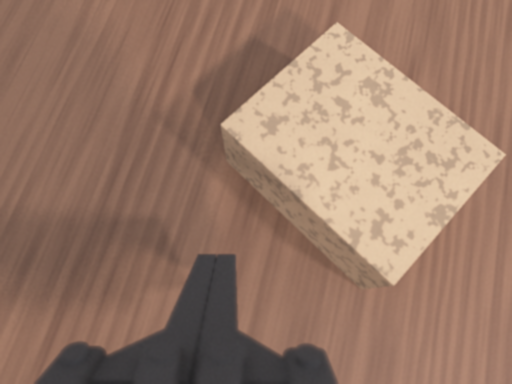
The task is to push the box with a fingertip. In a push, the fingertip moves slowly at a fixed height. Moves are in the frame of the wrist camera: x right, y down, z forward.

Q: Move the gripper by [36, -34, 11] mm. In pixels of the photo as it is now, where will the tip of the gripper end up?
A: [330, 175]

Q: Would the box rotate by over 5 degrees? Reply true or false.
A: false
